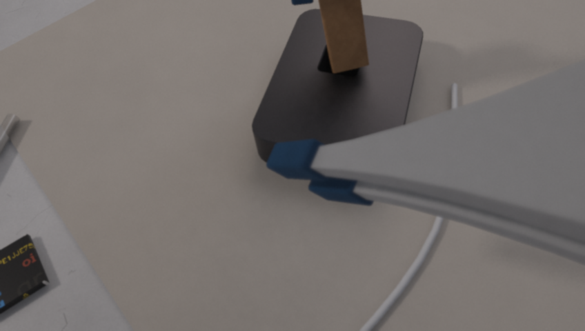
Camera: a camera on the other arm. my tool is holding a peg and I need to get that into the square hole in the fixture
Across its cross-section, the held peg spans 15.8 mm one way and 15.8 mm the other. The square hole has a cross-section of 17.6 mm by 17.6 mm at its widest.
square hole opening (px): x=341, y=59
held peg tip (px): x=348, y=60
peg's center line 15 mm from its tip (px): x=343, y=28
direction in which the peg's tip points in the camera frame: [0.23, 0.73, 0.65]
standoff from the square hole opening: 3.4 mm
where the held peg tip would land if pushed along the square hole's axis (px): x=348, y=66
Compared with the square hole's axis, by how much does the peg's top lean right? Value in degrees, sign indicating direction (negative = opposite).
-10
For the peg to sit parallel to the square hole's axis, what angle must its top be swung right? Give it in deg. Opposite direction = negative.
+10
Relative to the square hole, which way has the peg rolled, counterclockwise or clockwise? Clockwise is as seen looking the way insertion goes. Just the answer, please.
counterclockwise
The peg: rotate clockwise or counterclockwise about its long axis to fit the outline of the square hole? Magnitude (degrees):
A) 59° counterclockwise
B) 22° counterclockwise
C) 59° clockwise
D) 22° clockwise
D
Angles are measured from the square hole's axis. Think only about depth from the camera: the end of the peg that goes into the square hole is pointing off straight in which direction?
Toward the camera
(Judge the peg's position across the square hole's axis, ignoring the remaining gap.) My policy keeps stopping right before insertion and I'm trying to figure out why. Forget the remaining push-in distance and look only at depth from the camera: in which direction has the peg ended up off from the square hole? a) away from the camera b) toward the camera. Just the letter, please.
b
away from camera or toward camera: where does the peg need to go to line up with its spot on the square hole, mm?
away from camera, 4.1 mm
